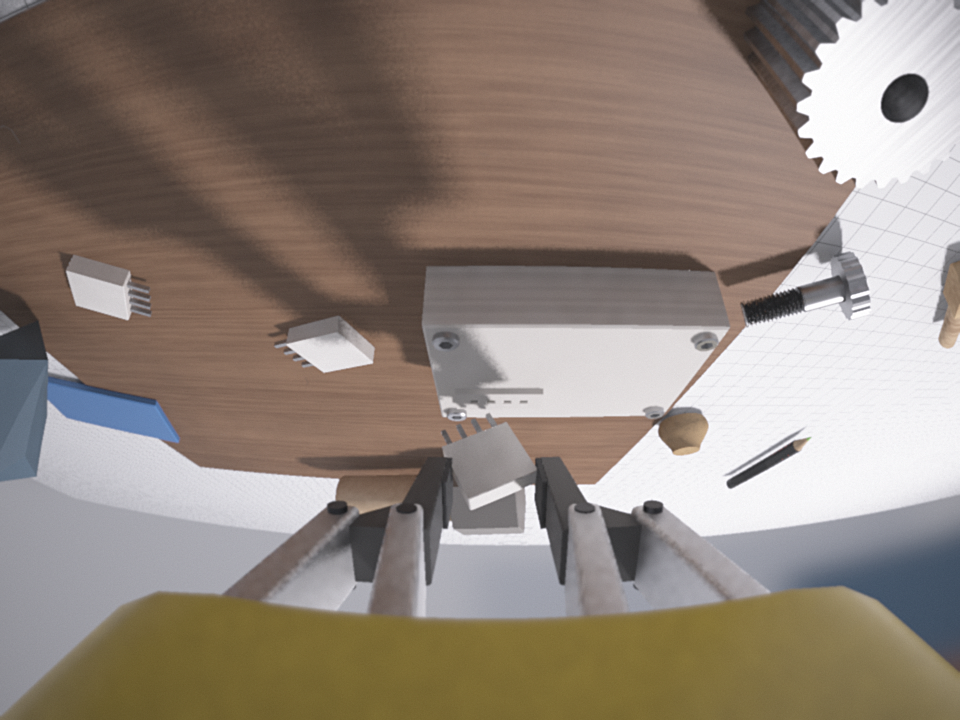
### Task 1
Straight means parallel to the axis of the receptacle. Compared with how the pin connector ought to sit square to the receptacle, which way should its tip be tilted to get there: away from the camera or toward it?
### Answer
Toward it
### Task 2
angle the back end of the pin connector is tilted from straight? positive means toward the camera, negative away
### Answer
+23°
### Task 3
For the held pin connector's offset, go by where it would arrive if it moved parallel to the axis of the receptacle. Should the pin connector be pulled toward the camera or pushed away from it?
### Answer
pulled
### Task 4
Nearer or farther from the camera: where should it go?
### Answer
nearer
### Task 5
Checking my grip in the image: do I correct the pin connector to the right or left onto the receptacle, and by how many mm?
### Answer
Right, 10.4 mm
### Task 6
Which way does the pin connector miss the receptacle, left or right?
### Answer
left
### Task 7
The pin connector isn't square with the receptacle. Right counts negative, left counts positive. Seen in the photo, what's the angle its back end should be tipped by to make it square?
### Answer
24°
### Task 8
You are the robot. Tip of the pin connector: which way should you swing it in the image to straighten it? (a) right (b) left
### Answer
a
